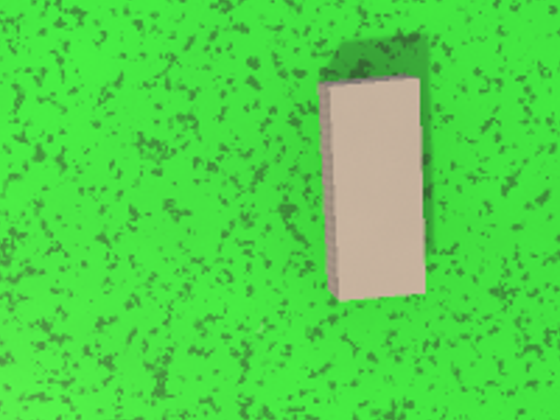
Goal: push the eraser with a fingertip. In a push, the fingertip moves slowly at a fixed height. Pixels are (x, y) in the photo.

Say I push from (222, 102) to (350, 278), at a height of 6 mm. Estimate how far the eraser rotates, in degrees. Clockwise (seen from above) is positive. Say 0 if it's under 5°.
-18
